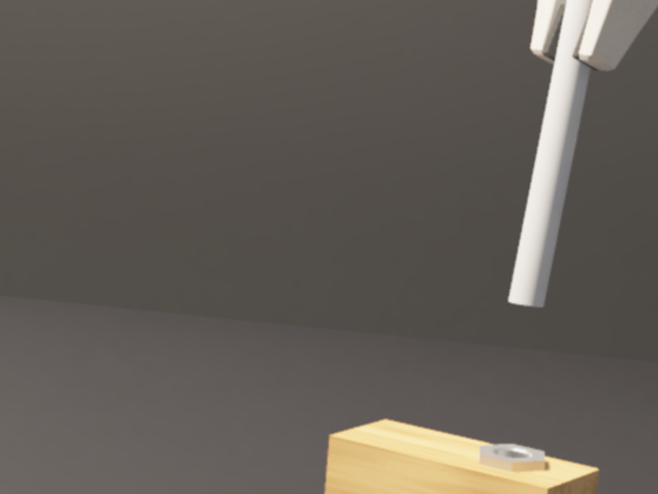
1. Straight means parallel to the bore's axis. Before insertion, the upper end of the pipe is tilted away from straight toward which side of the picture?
Right
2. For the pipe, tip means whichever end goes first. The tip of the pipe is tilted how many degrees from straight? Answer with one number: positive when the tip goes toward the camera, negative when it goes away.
+7°
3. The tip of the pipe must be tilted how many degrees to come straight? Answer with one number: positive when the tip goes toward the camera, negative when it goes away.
-7°
